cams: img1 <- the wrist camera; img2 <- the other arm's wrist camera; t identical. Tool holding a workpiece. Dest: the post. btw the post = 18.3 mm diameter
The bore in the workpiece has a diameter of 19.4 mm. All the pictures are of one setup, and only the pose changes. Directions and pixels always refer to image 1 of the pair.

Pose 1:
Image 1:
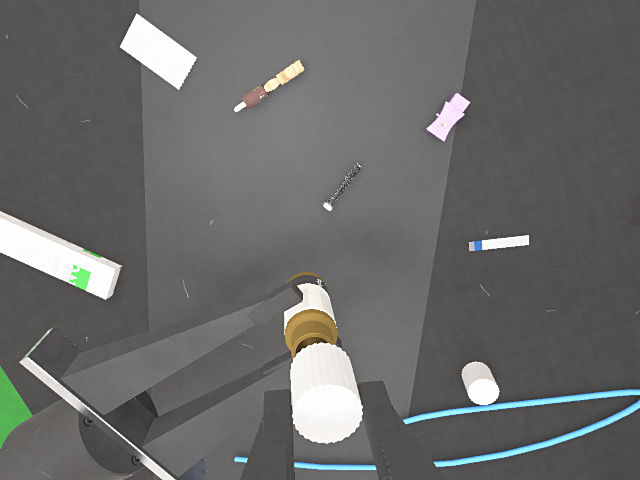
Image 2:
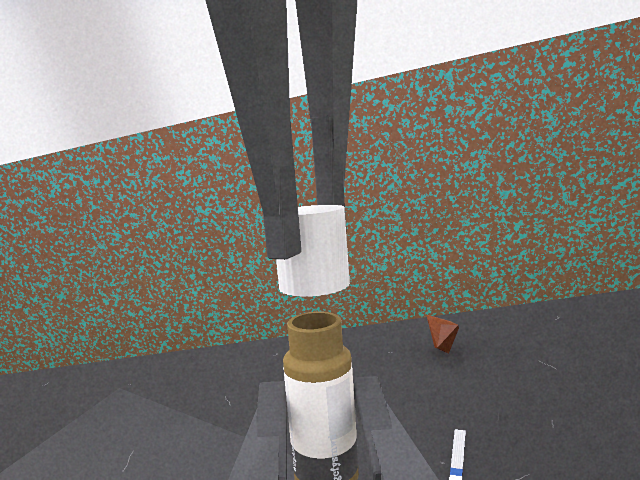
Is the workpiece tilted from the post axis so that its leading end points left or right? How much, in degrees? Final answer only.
0 deg
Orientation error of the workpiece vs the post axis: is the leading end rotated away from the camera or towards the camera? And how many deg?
0 deg
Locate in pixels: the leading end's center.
(321, 369)
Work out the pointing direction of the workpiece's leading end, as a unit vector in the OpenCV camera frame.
[-0.07, -0.31, 0.95]

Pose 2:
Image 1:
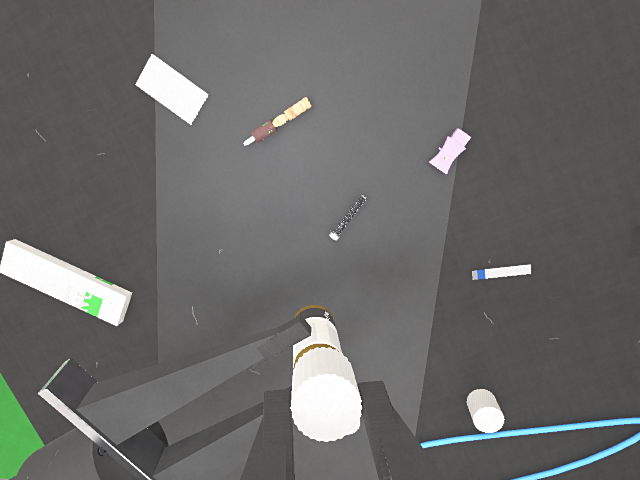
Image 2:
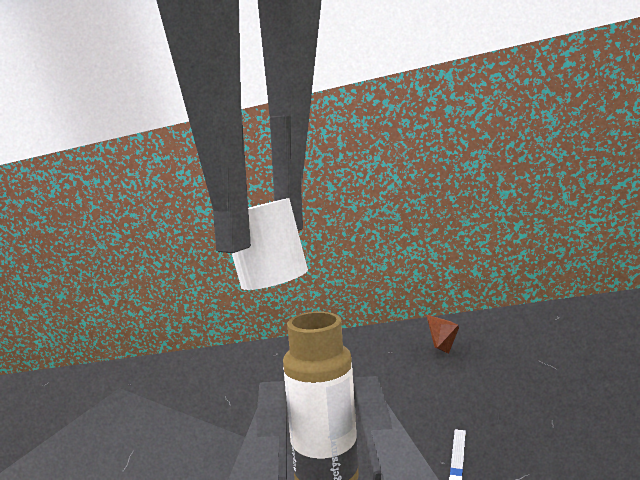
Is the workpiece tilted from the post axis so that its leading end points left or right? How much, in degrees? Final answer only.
1 deg right
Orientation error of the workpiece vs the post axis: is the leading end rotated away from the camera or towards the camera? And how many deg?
10 deg away
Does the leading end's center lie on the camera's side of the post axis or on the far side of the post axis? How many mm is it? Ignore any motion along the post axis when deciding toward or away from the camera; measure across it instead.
14.3 mm to the camera's side
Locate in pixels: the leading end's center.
(323, 376)
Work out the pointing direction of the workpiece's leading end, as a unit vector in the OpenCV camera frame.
[-0.02, -0.11, 0.99]

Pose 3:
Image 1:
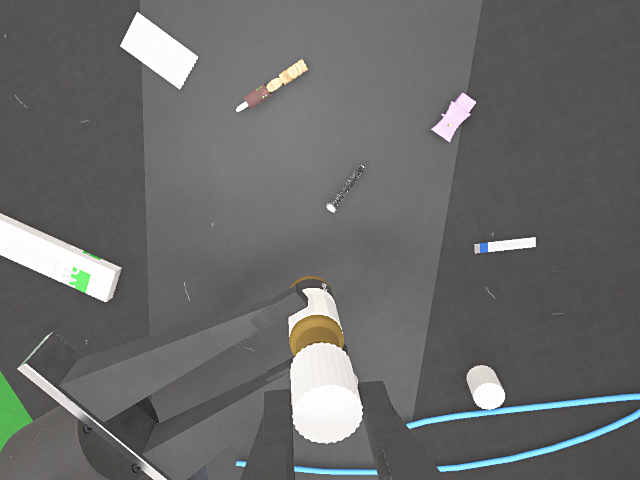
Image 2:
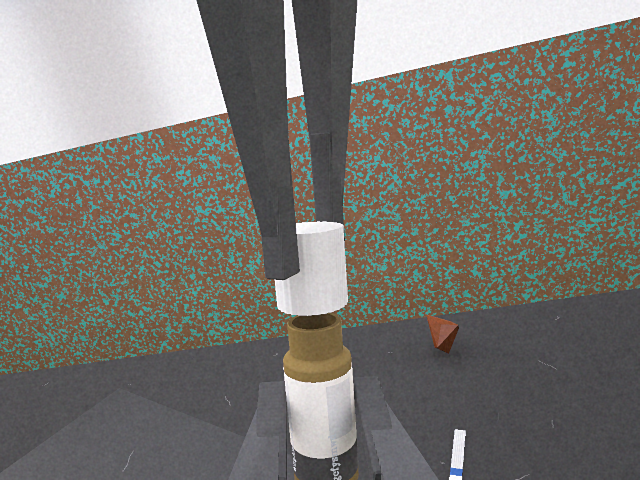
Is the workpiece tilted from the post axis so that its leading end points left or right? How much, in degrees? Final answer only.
0 deg
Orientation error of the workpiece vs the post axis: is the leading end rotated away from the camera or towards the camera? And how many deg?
0 deg
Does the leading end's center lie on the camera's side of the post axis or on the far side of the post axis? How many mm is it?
0.0 mm
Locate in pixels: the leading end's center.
(320, 369)
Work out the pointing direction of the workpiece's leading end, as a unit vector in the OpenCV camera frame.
[-0.08, -0.32, 0.94]

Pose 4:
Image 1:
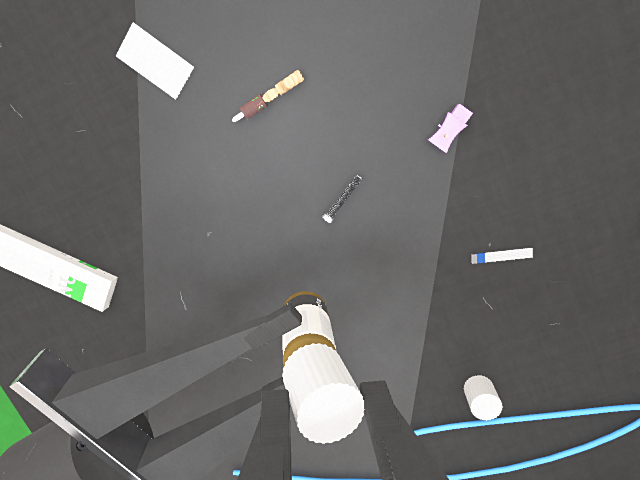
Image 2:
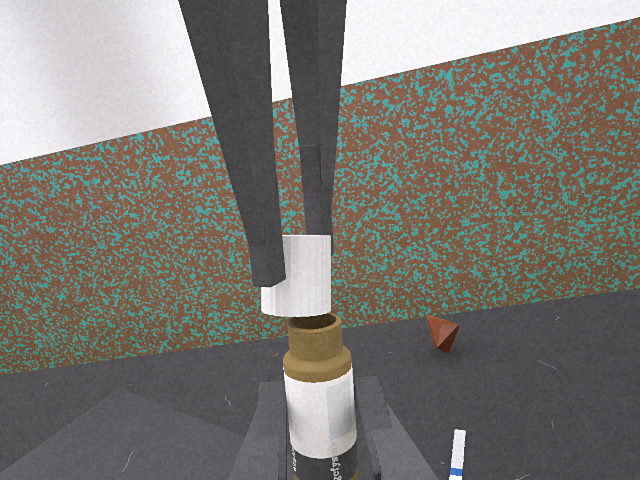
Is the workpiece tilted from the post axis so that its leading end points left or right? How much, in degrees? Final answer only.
10 deg left
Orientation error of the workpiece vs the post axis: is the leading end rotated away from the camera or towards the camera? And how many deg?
0 deg
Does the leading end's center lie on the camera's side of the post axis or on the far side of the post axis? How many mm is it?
6.7 mm to the camera's side
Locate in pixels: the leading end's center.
(312, 370)
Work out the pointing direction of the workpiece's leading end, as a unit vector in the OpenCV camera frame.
[-0.25, -0.29, 0.92]

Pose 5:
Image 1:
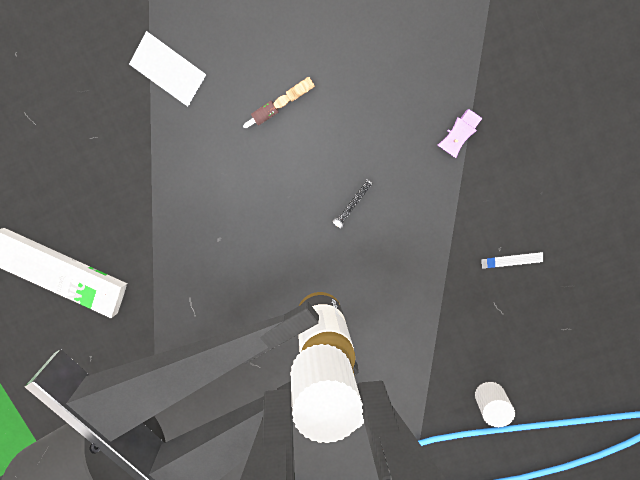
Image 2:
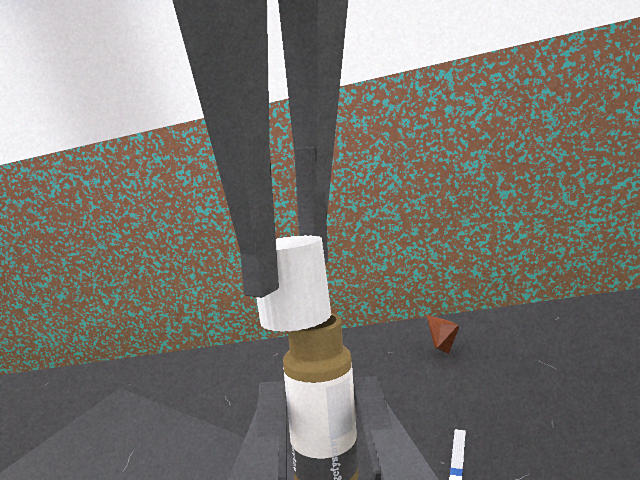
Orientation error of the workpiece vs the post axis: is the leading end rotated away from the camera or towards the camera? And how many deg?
3 deg away
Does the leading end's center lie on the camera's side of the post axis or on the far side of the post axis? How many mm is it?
4.9 mm to the camera's side
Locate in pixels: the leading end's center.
(321, 372)
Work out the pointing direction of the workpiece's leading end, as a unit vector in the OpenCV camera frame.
[-0.07, -0.23, 0.97]

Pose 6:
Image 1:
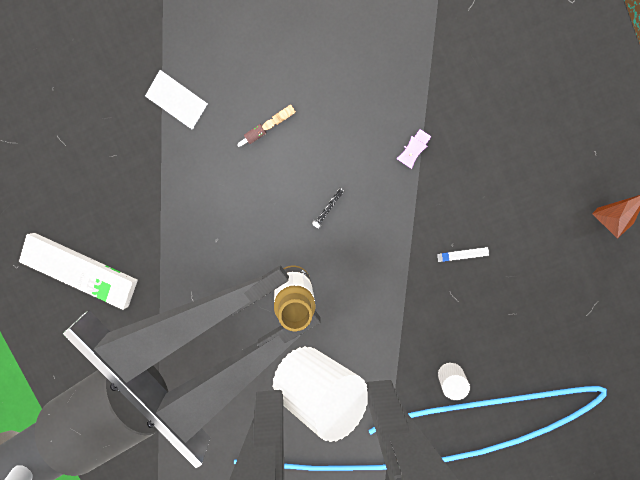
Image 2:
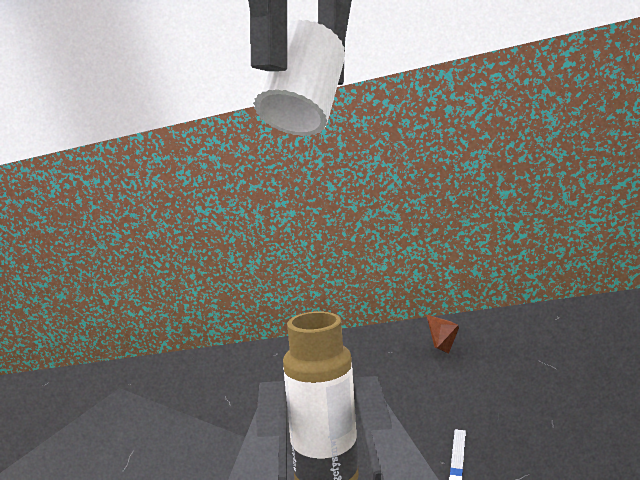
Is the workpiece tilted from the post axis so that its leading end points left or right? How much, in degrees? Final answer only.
33 deg left
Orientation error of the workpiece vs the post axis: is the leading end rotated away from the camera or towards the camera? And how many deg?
3 deg towards
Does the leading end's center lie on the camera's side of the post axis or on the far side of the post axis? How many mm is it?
2.5 mm to the camera's side
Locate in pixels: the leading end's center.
(299, 376)
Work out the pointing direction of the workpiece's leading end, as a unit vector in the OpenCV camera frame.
[-0.60, -0.19, 0.77]
